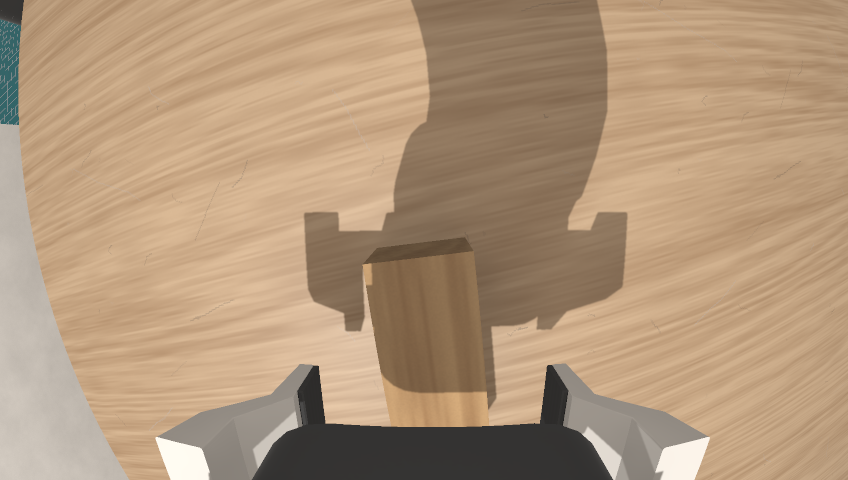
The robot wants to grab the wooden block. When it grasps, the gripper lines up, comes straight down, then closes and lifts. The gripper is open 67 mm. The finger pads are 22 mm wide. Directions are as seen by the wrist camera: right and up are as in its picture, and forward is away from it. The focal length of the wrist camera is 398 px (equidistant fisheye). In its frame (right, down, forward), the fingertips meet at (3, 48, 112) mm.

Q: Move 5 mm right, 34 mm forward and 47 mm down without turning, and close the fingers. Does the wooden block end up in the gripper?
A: No.

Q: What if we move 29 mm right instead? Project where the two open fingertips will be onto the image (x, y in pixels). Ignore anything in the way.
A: (417, 400) and (625, 387)

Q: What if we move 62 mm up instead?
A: (317, 190) and (548, 189)
